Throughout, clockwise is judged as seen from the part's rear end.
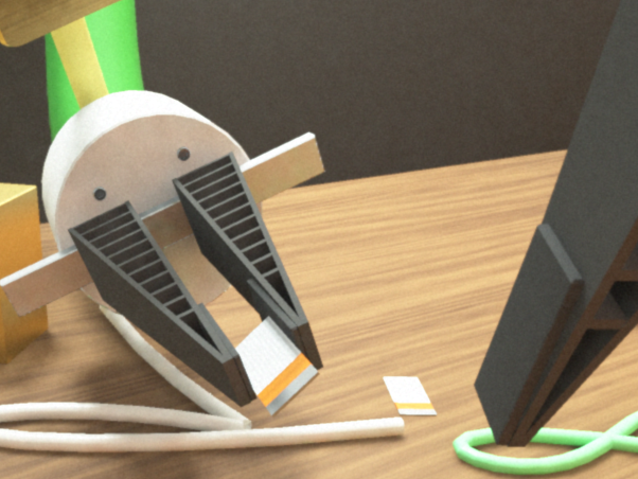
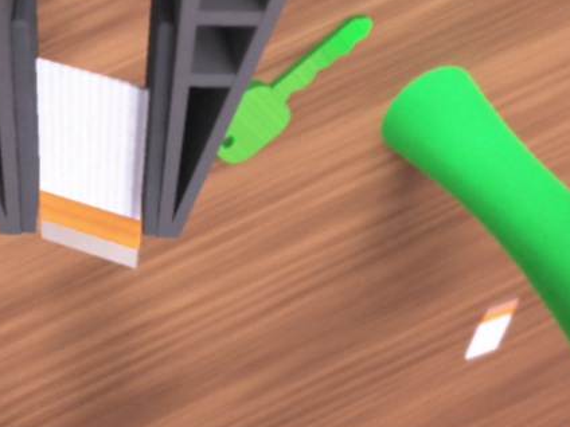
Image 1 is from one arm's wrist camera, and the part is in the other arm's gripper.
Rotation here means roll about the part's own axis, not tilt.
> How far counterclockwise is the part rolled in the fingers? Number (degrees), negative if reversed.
-22

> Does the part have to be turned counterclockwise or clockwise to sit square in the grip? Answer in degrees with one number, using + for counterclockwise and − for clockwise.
22
